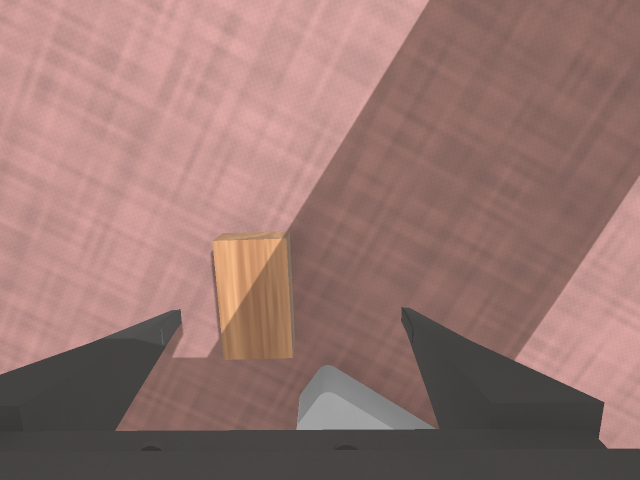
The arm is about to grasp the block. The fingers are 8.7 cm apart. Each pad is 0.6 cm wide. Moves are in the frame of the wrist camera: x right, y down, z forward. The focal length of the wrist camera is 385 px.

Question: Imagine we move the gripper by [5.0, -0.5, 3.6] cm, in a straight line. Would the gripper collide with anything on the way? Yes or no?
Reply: Yes
